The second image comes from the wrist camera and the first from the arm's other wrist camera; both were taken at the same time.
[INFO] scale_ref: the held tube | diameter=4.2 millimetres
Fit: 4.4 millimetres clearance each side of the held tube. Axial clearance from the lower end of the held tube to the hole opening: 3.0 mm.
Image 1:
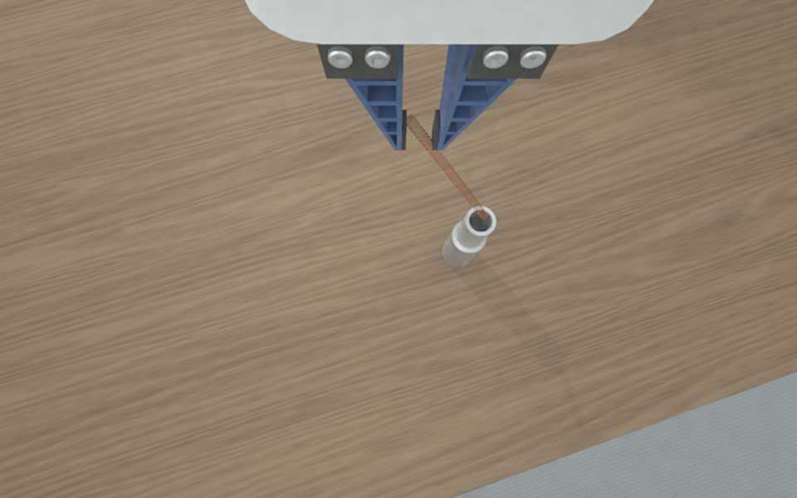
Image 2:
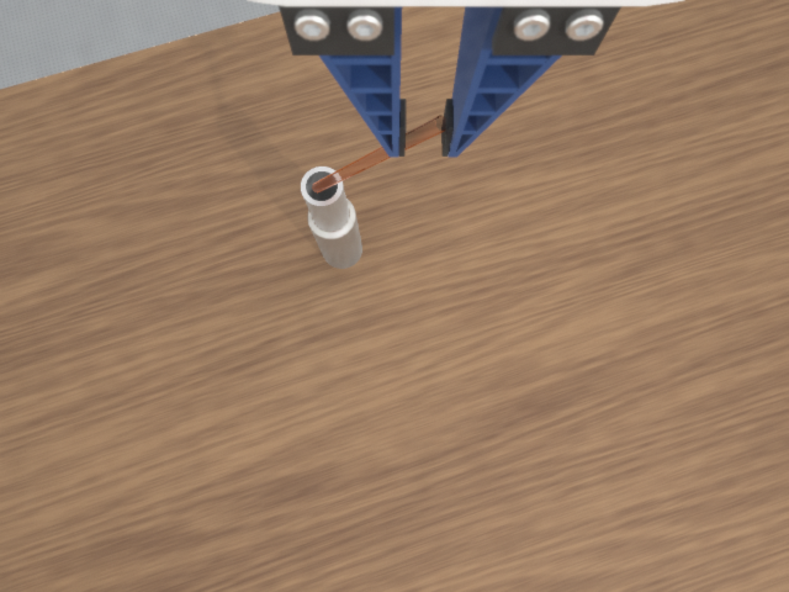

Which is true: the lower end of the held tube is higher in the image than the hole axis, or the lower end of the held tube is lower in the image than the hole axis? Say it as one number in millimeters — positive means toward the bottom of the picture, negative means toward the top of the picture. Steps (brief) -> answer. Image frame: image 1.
Tip at (484, 216), hole at (480, 220)
Gap along the axis ≈ 3.0 mm
Pushed straight in, it lands at (483, 217)
Its miss has a component of 3.3 px toward the top of the picture
Scale that way ≈ 1.72 px/mm
Offset = 3.3 / 1.72 = 1.9 mm
=> -1.9

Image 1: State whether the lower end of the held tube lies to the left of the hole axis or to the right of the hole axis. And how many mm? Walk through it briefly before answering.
Tip at (484, 216), hole at (480, 220)
Gap along the axis ≈ 3.0 mm
Pushed straight in, it lands at (483, 217)
Its miss has a component of 2.6 px to the right
Scale that way ≈ 1.78 px/mm
Offset = 2.6 / 1.78 = 1.5 mm
=> right, 1.5 mm

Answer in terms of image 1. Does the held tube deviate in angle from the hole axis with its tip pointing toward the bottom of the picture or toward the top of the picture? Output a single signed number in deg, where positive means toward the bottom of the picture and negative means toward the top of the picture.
9

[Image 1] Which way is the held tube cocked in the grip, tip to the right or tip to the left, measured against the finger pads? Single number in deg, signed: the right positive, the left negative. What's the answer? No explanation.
30
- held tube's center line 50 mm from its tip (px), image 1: (448, 170)
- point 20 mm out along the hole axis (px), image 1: (489, 209)
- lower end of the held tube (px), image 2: (316, 187)
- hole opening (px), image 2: (321, 186)
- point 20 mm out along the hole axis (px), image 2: (314, 164)
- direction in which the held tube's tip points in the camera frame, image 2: [-0.50, 0.02, 0.87]
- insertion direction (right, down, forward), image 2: [0.00, 0.21, 0.98]
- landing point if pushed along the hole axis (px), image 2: (318, 190)
